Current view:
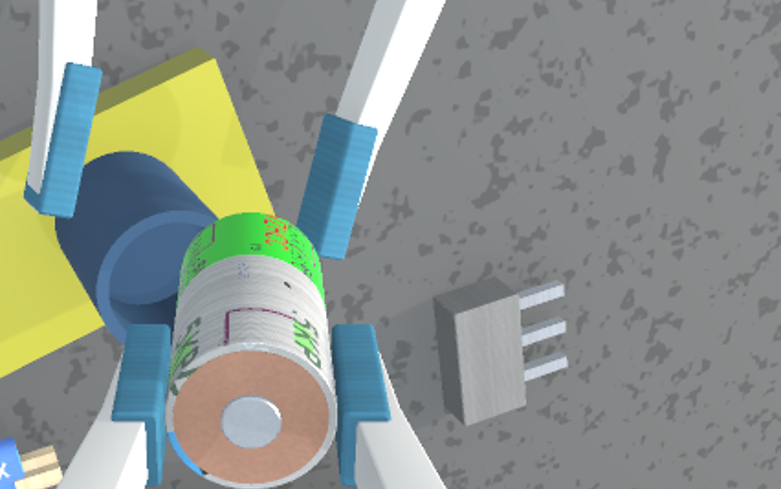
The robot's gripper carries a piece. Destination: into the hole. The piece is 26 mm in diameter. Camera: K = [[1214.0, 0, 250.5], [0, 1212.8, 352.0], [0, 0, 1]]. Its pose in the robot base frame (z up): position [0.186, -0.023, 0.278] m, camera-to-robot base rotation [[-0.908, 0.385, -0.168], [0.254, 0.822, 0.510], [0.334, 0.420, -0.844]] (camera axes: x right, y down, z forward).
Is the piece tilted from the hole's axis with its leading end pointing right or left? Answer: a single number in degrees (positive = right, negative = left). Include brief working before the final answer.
Leading end at [251, 276]
50 mm back along its center line: [251, 419]
If it were straight, that would be at [361, 398]
The difference has a component of 104.9 px left
At about 6.29 px/mm, that's 104.9 / 6.29 = 16.7 mm
Its back end leans asin(16.7 / 50) = 20° that way, so its leading end points right
Answer: 20
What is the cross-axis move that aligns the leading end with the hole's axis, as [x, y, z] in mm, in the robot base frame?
[10.3, 9.1, 0.0]
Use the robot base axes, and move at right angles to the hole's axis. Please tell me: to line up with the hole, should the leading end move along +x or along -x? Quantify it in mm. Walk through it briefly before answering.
Move right ≈ -7.5 mm, along [-0.96, 0.27, 0.00]
Move toward the bottom of the picture ≈ 11.5 mm, along [0.27, 0.96, 0.00]
x: -7.5 × -0.96 + 11.5 × 0.27 = 10.3 mm
Answer: +x, 10.3 mm
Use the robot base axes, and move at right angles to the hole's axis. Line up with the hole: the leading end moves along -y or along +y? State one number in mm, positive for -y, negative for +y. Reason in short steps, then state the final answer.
Move right ≈ -7.5 mm, along [-0.96, 0.27, 0.00]
Move toward the bottom of the picture ≈ 11.5 mm, along [0.27, 0.96, 0.00]
y: -7.5 × 0.27 + 11.5 × 0.96 = 9.0 mm
Answer: -9.0
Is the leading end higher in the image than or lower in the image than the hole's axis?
higher
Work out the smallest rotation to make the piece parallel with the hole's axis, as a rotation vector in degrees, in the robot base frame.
[-3, -19, 0]
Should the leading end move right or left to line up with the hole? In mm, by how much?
left, 7.5 mm
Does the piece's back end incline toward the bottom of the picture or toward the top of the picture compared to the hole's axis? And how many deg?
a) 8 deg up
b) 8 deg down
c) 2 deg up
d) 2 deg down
d
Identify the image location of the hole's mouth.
[173, 285]
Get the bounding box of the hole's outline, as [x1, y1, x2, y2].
[108, 222, 236, 345]
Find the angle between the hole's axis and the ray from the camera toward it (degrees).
28 deg
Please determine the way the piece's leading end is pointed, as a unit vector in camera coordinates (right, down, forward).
[0.00, -0.48, 0.88]
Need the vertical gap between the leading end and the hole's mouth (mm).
26.7 mm
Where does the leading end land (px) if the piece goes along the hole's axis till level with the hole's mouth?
[207, 228]
